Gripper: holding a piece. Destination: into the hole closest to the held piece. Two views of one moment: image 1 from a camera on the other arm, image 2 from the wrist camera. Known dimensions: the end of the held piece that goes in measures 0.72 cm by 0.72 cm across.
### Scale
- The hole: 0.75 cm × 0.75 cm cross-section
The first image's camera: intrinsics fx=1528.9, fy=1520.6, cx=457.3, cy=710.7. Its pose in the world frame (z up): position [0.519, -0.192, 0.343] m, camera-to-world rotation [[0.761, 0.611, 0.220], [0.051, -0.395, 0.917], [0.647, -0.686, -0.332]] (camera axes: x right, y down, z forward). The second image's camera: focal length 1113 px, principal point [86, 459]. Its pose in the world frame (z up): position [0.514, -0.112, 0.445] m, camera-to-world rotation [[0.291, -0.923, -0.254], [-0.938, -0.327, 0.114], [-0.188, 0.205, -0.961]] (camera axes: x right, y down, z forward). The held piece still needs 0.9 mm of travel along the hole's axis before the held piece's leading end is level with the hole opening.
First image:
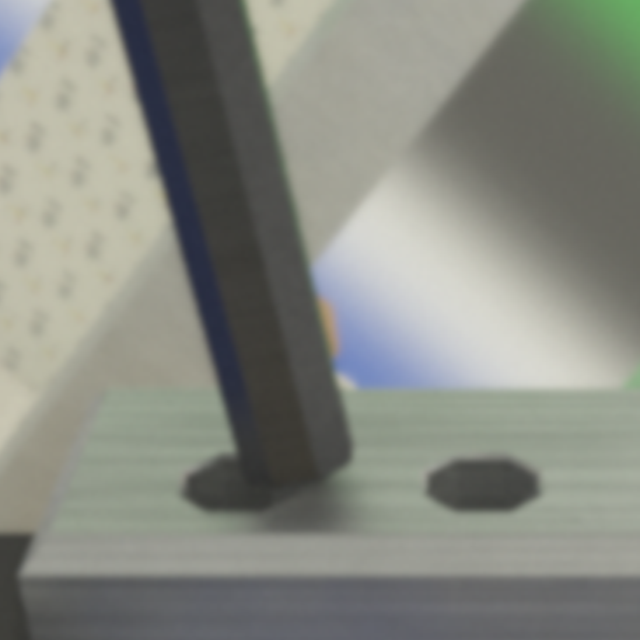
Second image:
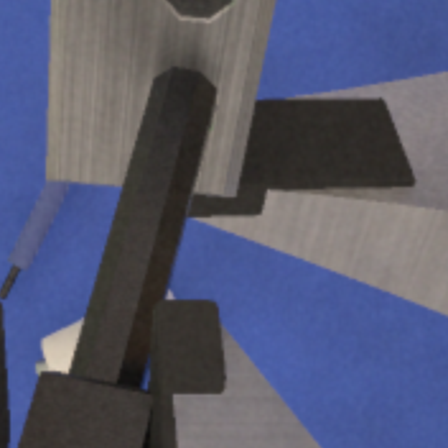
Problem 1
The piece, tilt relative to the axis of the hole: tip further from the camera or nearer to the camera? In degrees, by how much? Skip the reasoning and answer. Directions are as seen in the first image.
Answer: 11° nearer
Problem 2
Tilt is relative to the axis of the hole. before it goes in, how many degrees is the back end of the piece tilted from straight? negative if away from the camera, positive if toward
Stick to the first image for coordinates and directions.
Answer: -11°
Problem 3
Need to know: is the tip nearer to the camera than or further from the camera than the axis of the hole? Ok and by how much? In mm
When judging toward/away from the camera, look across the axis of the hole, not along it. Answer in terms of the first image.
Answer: 1 mm nearer
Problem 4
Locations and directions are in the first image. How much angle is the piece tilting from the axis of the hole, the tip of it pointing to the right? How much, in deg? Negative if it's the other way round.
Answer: 10
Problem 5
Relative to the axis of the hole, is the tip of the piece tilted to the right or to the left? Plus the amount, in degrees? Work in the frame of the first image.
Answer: 10° right
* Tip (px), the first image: [301, 469]
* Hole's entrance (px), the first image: [239, 482]
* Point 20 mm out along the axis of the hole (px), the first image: [208, 180]
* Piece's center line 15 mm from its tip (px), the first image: [241, 241]
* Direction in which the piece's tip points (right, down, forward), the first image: [0.20, 0.86, 0.48]
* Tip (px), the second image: [185, 89]
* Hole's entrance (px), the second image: [181, 115]
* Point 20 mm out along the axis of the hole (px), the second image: [176, 233]
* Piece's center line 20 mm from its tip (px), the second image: [147, 230]
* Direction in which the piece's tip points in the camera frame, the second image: [0.24, -0.88, 0.41]
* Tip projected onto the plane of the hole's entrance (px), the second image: [186, 84]
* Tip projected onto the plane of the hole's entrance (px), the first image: [302, 482]
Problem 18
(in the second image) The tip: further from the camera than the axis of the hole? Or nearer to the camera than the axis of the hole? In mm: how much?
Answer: 4 mm nearer
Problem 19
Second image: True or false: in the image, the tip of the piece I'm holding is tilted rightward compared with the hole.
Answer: True
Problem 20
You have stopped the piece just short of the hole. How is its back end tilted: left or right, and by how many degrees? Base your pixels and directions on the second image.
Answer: Left, 10°
